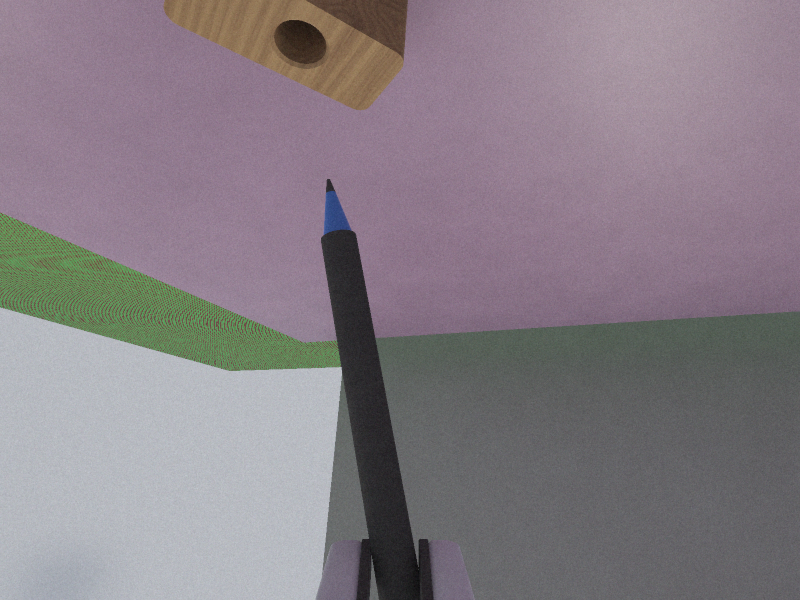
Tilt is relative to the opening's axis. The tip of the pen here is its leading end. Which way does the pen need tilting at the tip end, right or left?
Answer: Right
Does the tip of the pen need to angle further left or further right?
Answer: Further right
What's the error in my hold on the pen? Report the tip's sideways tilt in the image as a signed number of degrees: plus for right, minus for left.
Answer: -14.8°
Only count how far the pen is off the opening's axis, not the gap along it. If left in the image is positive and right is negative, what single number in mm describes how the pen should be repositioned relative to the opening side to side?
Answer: +13.3 mm
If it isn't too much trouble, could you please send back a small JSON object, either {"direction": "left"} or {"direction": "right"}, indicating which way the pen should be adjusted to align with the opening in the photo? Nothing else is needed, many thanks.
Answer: {"direction": "left"}
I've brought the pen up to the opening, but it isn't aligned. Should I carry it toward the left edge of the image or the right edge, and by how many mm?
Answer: The left edge, 13.3 mm
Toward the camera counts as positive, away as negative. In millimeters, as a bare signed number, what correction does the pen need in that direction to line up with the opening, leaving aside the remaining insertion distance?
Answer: 10.4
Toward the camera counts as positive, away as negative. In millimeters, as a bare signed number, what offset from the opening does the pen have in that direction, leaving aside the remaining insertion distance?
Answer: -10.4
